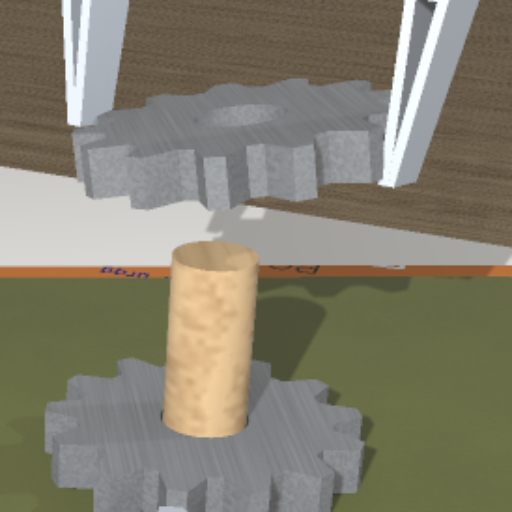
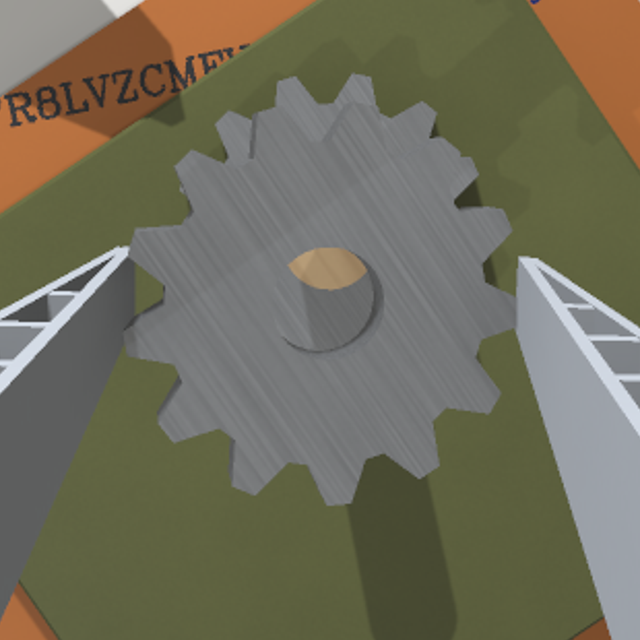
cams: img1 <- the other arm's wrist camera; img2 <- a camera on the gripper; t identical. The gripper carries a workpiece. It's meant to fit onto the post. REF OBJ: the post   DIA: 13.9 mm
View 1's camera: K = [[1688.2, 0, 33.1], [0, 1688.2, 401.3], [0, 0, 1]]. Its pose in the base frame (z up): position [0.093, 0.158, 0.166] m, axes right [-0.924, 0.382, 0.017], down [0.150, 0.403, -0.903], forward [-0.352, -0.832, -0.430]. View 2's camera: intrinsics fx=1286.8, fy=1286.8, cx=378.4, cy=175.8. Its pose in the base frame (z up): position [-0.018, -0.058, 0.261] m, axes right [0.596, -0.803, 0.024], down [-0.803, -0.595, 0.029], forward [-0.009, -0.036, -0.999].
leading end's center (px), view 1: (244, 164)
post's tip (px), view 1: (215, 255)
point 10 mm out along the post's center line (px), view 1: (219, 196)
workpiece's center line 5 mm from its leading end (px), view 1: (241, 133)
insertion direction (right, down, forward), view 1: [-0.02, 0.90, 0.43]
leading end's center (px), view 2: (320, 296)
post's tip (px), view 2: (329, 242)
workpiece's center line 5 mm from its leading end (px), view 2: (325, 301)
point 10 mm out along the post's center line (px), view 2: (328, 248)
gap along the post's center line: 13.7 mm
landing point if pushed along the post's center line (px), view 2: (322, 285)
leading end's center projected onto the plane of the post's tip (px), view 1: (238, 245)
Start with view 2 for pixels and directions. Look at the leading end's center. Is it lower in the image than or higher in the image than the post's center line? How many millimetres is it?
lower, 6.3 mm
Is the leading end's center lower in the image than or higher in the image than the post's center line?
lower
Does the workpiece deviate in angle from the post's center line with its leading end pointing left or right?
left
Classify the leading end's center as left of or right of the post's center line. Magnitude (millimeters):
left, 1.0 mm
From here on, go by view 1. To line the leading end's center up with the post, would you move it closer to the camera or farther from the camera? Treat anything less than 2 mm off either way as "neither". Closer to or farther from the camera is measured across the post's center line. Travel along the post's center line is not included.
closer
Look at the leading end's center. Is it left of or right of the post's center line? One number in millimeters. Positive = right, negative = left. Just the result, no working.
+3.5
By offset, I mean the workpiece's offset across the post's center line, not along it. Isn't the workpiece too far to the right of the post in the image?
Yes
